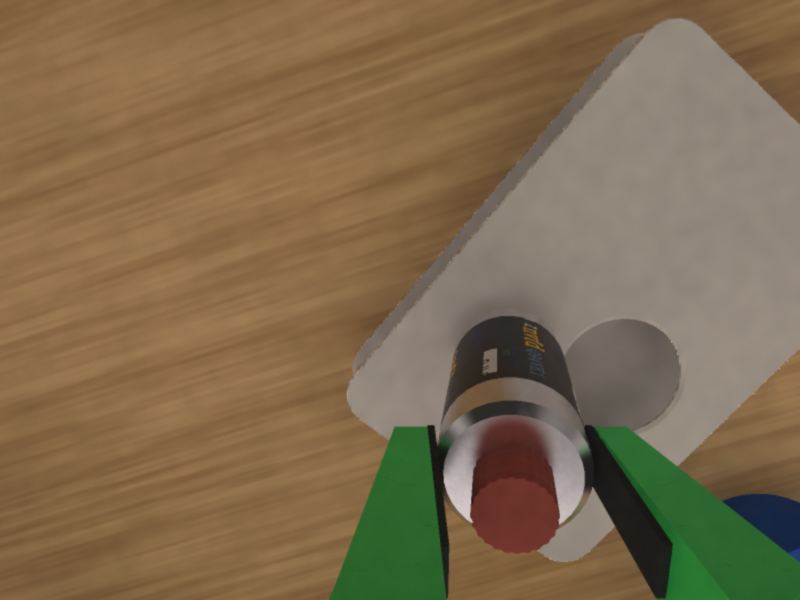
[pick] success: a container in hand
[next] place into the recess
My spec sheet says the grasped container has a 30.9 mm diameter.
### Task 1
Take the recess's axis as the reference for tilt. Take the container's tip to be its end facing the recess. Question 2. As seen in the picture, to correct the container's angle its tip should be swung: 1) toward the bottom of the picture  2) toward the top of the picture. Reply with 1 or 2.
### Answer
1
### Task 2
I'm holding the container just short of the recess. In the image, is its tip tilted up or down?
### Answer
Up
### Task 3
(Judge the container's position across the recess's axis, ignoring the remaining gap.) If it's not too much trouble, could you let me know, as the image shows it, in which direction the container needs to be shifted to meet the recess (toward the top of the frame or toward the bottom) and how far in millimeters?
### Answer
Toward the bottom of the frame, 9.2 mm
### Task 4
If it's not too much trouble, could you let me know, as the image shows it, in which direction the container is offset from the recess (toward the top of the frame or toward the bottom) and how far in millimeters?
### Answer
Toward the top of the frame, 9.2 mm
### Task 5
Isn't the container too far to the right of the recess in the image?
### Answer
No
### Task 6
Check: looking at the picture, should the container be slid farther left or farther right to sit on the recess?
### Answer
Farther right
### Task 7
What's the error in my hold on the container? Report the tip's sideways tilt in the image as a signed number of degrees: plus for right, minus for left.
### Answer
9°
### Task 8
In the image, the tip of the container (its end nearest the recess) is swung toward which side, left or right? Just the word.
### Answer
right
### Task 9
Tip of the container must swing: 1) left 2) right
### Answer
1
